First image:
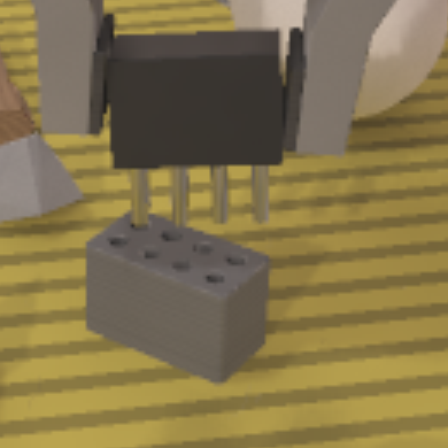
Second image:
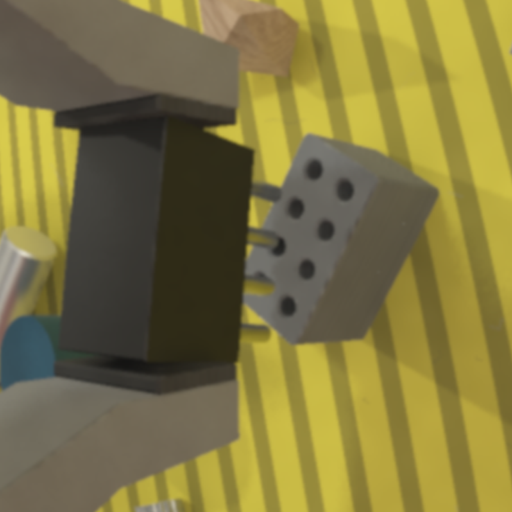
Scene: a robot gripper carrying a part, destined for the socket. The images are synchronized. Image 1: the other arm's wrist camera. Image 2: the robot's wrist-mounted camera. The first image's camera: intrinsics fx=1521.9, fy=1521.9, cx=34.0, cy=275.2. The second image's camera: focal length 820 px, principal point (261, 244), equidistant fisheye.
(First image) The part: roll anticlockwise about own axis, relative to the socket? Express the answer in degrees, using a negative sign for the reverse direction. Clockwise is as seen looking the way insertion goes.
30
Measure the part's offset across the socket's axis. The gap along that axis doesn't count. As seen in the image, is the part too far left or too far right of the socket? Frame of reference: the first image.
Too far right
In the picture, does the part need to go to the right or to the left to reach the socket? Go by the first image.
It needs to go to the left.
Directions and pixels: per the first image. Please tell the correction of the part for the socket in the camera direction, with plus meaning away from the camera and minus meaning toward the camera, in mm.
+3 mm
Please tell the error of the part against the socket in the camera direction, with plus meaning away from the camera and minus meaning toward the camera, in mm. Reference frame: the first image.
-3 mm
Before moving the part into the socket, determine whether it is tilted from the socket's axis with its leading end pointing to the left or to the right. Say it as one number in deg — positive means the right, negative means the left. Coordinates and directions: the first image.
4
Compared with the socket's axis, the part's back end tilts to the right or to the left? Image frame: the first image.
left
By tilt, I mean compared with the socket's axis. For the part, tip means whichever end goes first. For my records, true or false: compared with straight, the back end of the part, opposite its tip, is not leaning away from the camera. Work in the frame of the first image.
False
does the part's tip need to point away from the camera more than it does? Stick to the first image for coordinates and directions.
yes
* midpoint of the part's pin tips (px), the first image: (201, 213)
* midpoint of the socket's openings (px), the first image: (177, 249)
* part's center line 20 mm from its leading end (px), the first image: (197, 120)
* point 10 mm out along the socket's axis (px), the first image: (178, 208)
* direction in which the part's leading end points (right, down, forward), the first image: [0.08, 0.91, 0.41]
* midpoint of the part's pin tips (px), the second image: (249, 262)
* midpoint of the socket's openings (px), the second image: (299, 238)
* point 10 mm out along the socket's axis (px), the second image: (263, 235)
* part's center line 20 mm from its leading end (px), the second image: (177, 249)
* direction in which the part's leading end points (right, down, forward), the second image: [0.54, 0.12, 0.83]
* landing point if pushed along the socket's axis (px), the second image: (288, 264)
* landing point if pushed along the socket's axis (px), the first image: (199, 257)
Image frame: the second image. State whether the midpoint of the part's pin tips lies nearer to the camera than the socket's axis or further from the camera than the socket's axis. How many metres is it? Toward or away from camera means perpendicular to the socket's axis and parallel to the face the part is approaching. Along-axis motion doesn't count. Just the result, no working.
further, 0.002 m
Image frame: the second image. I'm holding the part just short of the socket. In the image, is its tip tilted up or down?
Down
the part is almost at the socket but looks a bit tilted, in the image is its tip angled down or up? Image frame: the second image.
its tip is angled down.
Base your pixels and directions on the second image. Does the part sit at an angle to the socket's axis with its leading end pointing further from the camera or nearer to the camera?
further
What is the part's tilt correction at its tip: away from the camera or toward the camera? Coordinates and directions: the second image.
The tip needs 8° toward the camera.
